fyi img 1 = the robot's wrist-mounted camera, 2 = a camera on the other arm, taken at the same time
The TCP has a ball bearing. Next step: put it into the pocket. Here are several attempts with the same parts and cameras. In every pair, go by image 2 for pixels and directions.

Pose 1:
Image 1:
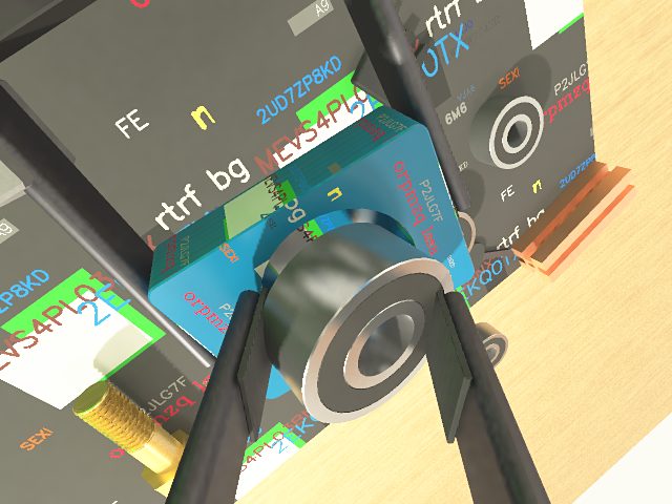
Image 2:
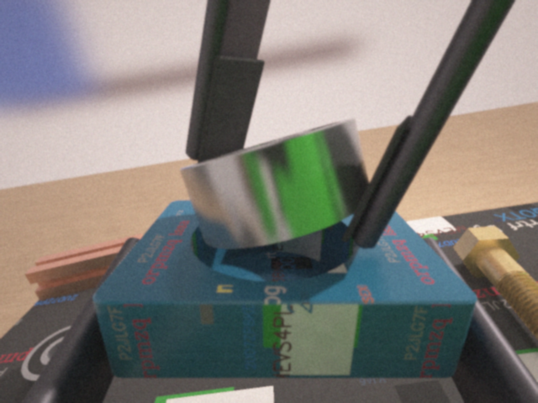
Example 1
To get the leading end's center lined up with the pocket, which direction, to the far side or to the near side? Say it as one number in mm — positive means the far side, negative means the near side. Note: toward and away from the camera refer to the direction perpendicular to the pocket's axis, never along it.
1.5
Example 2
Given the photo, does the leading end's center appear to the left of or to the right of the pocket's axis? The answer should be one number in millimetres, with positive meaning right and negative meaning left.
3.3
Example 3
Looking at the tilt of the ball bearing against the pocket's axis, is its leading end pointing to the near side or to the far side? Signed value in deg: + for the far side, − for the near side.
-8.7
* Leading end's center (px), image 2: (285, 212)

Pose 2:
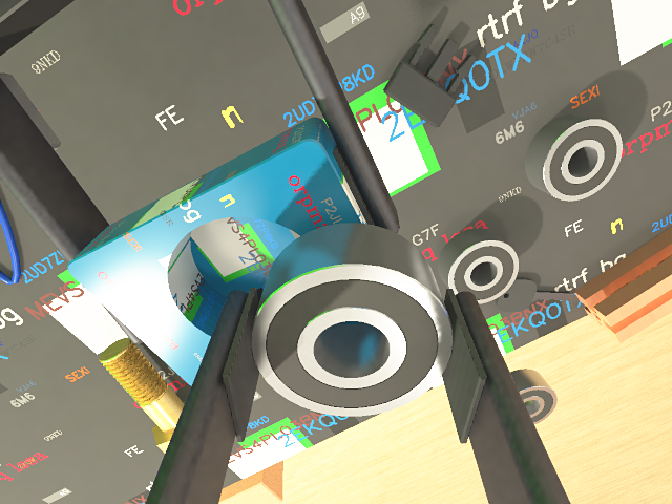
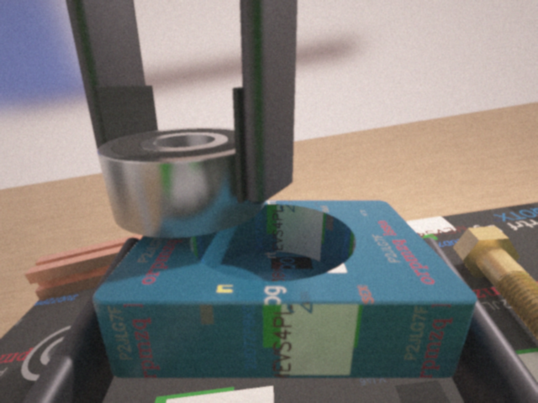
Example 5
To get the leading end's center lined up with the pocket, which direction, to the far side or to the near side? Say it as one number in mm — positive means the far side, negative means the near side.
-14.4
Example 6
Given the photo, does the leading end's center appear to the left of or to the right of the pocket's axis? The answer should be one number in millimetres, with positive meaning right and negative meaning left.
-22.3
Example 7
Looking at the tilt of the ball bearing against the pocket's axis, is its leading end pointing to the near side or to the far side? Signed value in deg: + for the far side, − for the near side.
2.0
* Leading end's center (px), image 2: (193, 201)

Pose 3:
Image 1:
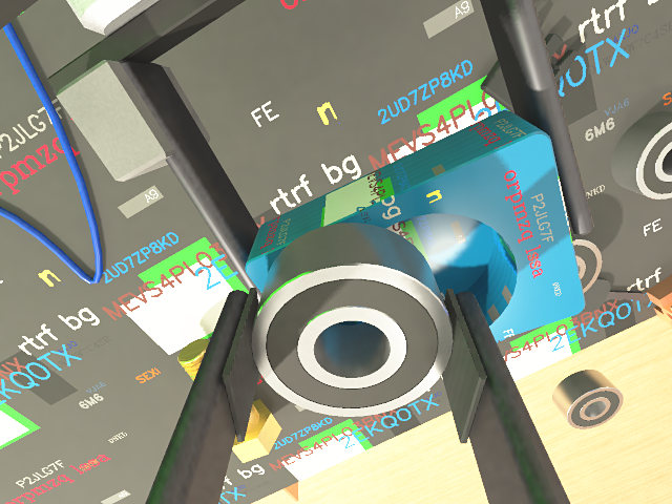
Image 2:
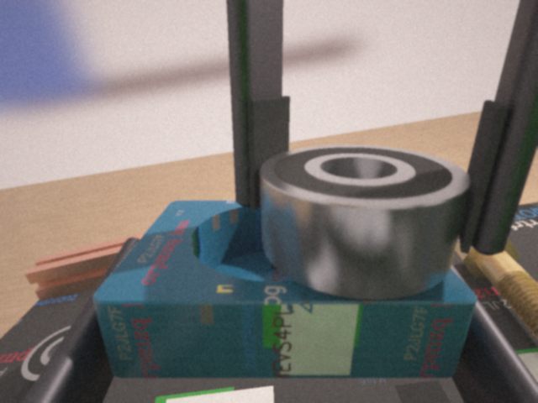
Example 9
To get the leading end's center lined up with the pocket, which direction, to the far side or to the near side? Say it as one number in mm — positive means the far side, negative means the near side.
5.5
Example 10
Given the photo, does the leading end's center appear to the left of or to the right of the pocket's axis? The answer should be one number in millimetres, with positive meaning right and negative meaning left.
20.1
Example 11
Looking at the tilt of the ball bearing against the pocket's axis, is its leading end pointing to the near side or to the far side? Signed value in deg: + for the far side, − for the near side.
2.4
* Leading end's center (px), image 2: (351, 238)

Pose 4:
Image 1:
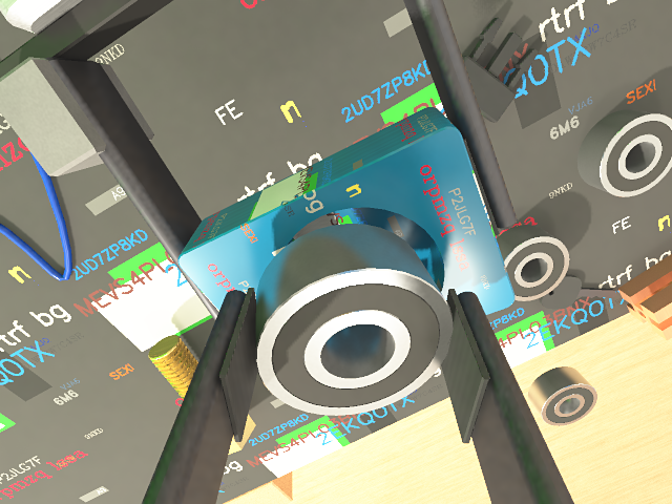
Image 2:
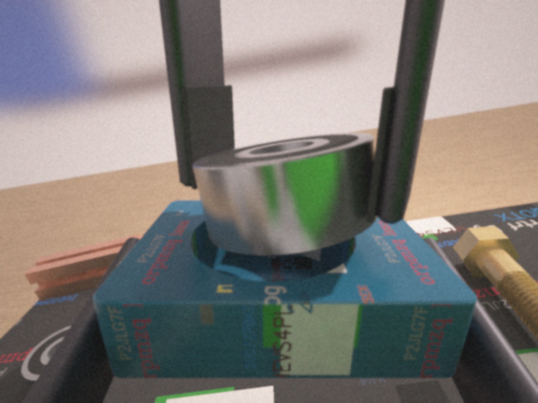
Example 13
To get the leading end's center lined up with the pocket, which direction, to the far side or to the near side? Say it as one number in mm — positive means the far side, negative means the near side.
0.8
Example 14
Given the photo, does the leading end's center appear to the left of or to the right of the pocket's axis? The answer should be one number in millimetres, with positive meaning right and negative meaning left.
4.8
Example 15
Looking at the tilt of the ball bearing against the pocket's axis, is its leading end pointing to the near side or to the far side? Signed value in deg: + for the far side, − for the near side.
-4.6
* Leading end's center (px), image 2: (291, 216)
